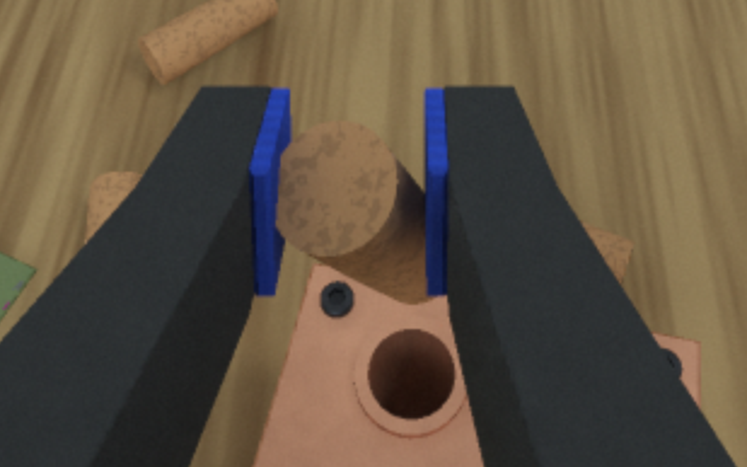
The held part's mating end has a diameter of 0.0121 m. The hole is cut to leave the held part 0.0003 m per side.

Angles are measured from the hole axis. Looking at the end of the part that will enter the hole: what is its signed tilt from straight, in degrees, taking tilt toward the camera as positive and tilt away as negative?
-15°

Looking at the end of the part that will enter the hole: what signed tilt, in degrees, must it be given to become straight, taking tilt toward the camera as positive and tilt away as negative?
15°

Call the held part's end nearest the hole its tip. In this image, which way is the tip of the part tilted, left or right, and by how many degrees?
Right, 14 degrees

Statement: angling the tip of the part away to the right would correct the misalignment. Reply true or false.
false

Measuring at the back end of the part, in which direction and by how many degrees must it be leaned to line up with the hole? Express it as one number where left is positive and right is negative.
-14°

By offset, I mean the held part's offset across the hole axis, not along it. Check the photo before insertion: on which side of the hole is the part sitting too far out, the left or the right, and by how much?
The right, 0.6 mm
